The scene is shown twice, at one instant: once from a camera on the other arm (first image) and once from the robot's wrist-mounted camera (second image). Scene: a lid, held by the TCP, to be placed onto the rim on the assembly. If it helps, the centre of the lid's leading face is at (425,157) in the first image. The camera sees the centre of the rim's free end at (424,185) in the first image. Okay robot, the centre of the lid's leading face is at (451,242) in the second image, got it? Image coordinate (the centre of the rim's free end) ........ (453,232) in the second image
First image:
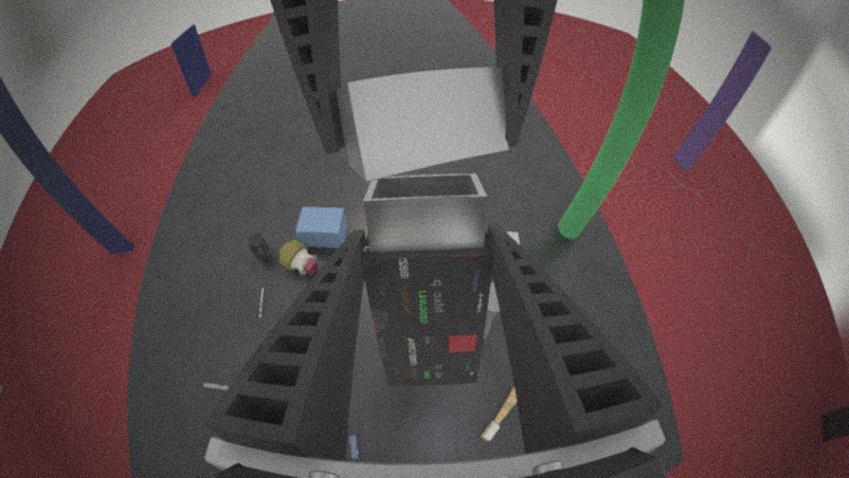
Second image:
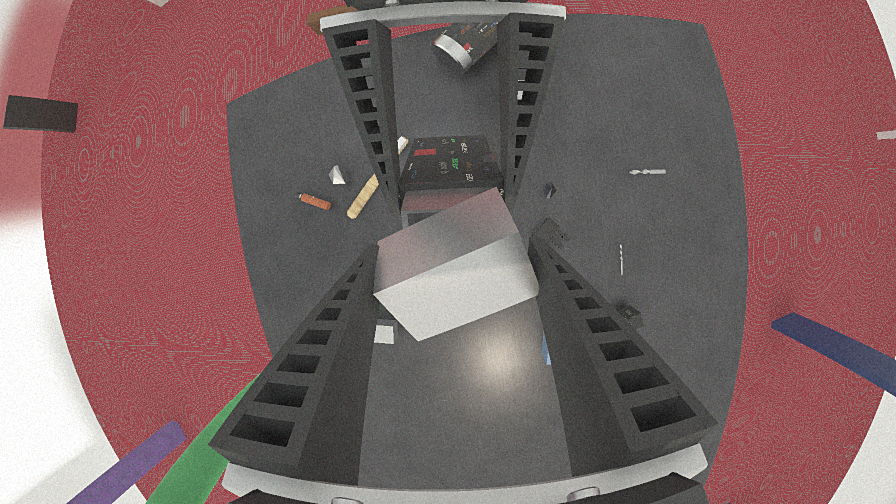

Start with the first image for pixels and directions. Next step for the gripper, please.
Swing the lid's tail end 5.8° right and 4.8° toward the camera, pivoting on its leading end. Turn it 22.4° clockwise, as seen from its tail end. Shift the lid 1 mm left and 3 mm away from the camera. Then guide it straight on.
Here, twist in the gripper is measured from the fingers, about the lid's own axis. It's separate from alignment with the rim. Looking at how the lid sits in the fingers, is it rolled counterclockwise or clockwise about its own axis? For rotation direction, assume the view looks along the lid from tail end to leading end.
counterclockwise
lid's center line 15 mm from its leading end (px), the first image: (419,111)
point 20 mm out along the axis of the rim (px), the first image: (422,129)
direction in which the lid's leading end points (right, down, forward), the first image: [0.13, 0.87, 0.47]
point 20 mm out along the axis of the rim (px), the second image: (454,262)
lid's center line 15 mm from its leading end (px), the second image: (456,269)
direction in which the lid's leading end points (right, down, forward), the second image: [-0.12, -0.64, 0.76]
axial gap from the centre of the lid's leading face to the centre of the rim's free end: 11 mm
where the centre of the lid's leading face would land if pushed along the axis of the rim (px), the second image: (451,227)
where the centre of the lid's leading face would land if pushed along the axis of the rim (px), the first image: (426,188)
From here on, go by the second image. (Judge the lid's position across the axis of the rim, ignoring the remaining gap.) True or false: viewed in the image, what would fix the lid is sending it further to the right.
True
